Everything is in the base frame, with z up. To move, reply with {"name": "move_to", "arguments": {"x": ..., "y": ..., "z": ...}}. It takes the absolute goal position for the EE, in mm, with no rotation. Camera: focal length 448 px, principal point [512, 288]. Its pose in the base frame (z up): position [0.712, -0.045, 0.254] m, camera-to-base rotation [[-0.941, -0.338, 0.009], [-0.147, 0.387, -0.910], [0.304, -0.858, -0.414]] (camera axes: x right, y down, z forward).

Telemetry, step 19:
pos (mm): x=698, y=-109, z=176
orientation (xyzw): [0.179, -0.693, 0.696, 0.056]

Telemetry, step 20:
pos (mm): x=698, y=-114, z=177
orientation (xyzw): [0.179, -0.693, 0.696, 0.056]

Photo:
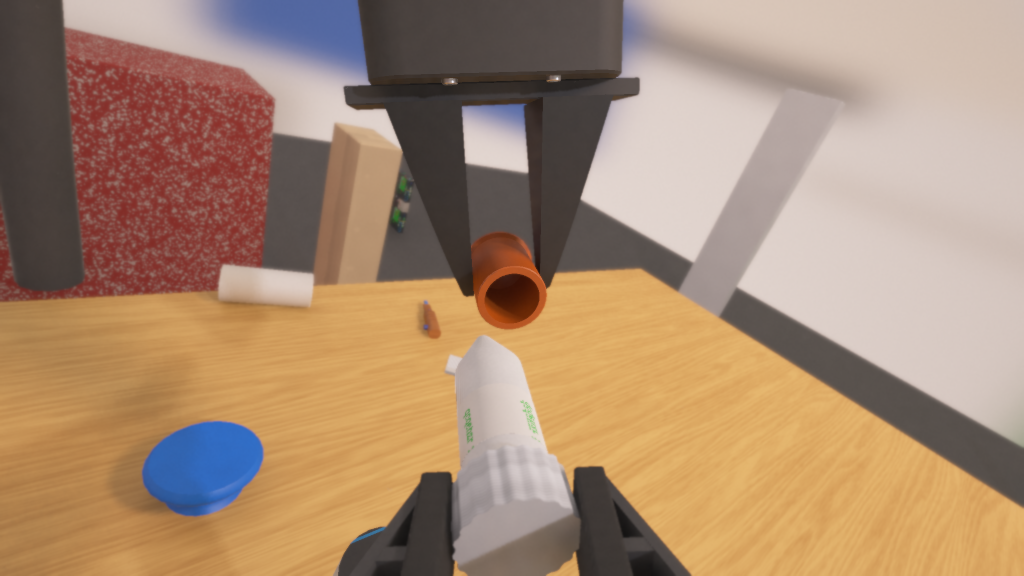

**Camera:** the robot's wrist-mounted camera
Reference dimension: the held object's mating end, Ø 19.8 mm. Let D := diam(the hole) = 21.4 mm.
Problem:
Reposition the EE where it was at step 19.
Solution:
{"name": "move_to", "arguments": {"x": 698, "y": -109, "z": 176}}
